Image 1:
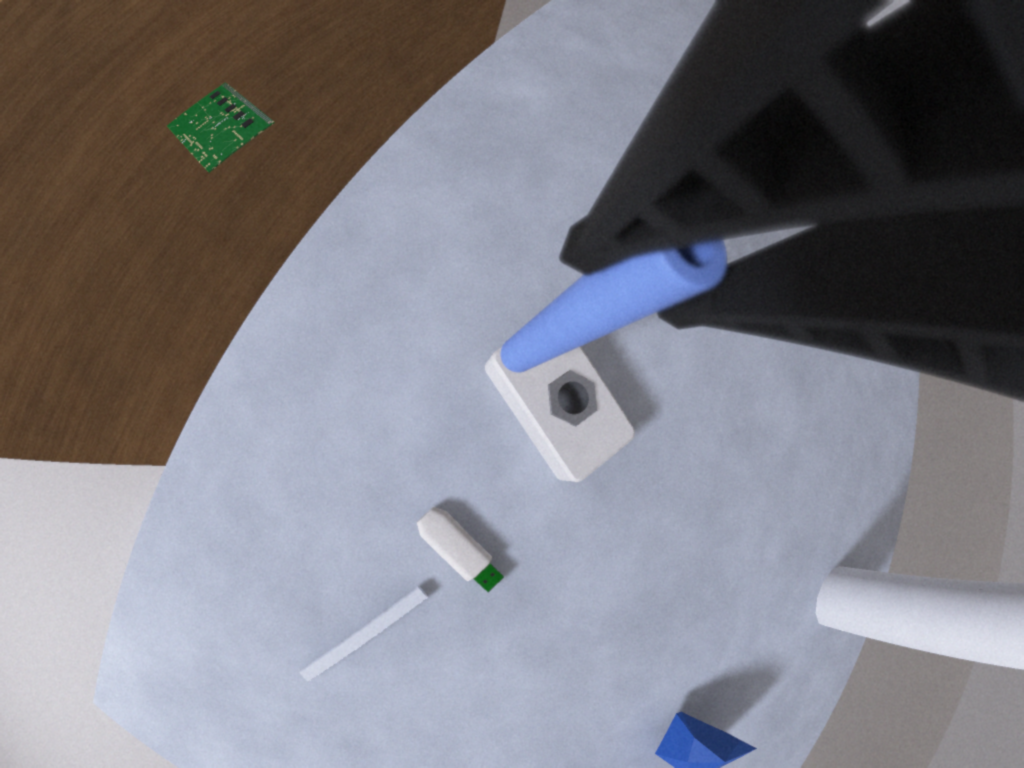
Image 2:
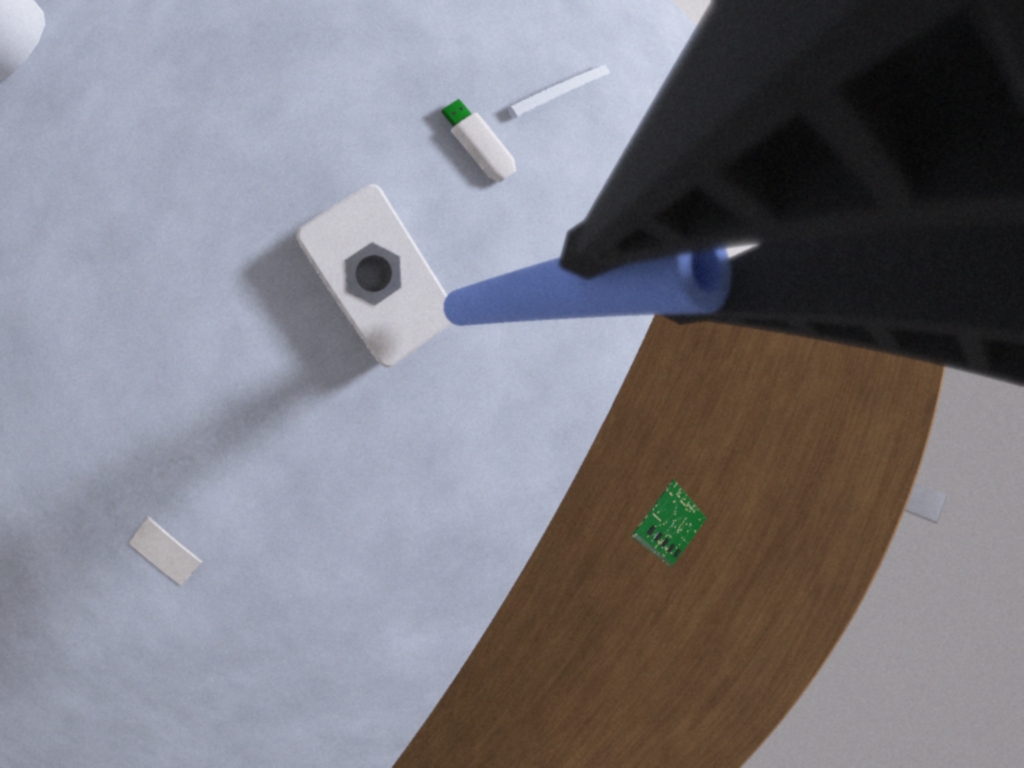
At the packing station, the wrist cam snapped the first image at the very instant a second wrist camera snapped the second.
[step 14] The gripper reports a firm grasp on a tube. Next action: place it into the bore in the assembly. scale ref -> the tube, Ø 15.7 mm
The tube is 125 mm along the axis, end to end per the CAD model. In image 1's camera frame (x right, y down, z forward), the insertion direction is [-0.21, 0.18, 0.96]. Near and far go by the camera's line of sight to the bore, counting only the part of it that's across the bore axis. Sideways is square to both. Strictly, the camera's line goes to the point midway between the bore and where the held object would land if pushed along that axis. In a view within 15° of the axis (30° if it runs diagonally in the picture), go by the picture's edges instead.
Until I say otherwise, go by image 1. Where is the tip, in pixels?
[518, 354]
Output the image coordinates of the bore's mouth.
[573, 397]
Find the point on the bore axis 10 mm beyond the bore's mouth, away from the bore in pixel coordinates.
[581, 394]
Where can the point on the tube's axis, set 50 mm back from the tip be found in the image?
[554, 331]
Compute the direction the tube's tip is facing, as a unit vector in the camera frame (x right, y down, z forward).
[-0.20, 0.09, 0.97]
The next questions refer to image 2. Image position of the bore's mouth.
[373, 273]
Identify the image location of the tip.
[461, 307]
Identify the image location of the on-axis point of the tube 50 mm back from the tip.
[512, 297]
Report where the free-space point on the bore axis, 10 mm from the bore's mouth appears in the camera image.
[376, 272]
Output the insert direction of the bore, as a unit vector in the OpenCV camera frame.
[-0.41, -0.19, 0.89]
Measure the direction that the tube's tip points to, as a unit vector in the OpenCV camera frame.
[-0.42, -0.10, 0.90]
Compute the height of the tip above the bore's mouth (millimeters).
23.3 mm
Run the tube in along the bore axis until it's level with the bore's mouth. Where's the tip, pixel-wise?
[445, 306]
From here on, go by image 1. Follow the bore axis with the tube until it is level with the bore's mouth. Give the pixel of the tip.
[506, 366]
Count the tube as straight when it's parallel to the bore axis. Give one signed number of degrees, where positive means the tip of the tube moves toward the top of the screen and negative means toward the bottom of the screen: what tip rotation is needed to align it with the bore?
-4
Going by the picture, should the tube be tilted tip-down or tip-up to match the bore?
tip-down
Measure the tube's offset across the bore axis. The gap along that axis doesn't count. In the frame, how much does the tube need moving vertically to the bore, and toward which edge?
30.8 mm, toward the bottom edge
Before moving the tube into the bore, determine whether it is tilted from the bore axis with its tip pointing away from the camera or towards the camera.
Away
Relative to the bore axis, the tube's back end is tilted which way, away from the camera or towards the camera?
Towards
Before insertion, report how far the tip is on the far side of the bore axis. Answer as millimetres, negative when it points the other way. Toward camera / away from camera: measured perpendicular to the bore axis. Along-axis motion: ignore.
-21.4
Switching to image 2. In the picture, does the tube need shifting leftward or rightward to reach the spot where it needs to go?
It needs shifting leftward.
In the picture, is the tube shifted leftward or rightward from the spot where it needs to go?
It's shifted rightward.
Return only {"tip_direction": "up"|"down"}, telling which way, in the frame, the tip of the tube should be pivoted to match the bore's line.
{"tip_direction": "up"}
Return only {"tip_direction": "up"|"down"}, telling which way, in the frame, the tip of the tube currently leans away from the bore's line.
{"tip_direction": "down"}
